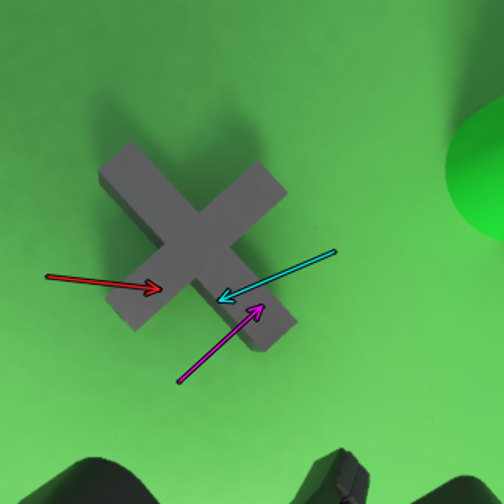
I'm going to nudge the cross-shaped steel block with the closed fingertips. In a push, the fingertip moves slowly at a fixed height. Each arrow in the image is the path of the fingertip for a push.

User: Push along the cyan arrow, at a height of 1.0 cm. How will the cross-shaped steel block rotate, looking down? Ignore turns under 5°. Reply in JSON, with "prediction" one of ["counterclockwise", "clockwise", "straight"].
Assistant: {"prediction": "clockwise"}

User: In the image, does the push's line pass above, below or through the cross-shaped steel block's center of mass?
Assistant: Below it

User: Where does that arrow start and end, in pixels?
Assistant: From (334, 251) to (219, 300)
